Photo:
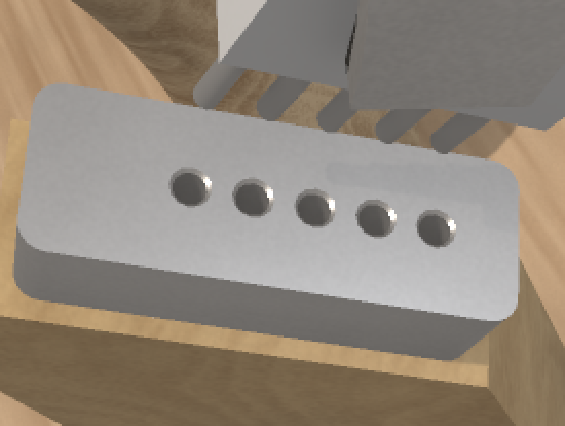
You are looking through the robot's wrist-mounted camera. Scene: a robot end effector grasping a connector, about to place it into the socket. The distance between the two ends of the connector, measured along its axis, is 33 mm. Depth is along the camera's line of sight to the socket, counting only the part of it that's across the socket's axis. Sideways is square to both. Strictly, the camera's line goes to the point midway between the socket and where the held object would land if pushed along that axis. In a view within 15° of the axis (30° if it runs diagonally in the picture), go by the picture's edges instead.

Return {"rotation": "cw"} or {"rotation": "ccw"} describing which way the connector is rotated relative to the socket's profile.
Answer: {"rotation": "ccw"}

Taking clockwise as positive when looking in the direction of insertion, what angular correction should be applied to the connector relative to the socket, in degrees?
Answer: 7°

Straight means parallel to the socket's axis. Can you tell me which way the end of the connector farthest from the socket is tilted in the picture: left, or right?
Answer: Right

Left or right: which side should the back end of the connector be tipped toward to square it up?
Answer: Left

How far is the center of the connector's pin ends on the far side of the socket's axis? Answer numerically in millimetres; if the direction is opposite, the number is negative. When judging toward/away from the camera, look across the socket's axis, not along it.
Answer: 5

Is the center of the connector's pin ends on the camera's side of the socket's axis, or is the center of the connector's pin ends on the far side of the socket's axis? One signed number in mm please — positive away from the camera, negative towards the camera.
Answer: 5

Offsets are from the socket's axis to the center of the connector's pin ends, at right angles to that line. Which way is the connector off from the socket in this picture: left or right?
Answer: left

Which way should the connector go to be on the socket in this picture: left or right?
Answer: right
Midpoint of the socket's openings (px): (315, 208)
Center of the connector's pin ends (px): (328, 120)
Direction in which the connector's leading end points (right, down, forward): [-0.38, 0.19, 0.90]
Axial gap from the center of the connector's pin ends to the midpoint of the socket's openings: 9 mm
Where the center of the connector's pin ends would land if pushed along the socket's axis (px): (306, 159)
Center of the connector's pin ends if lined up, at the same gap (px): (337, 172)
